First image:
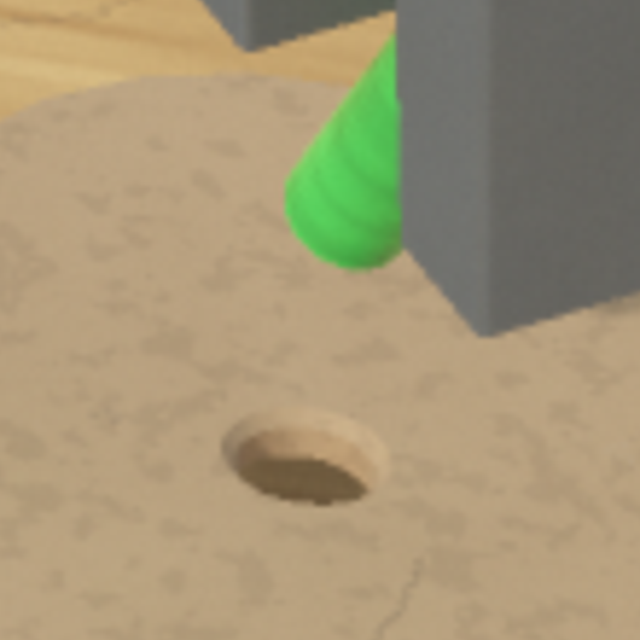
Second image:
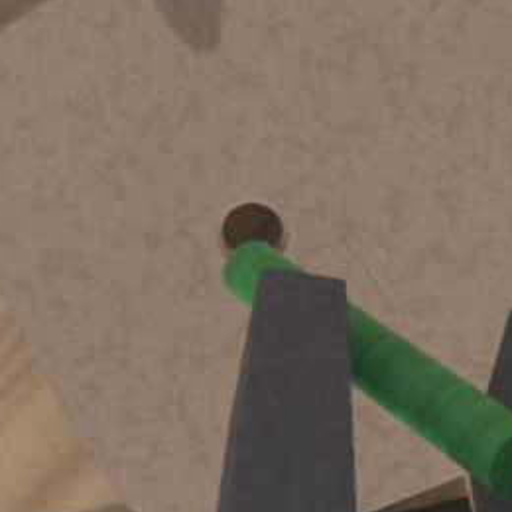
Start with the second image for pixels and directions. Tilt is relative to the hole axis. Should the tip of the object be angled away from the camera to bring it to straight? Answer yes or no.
yes
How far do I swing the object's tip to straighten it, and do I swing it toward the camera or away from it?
6°, away from the camera
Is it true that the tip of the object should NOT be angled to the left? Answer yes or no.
yes
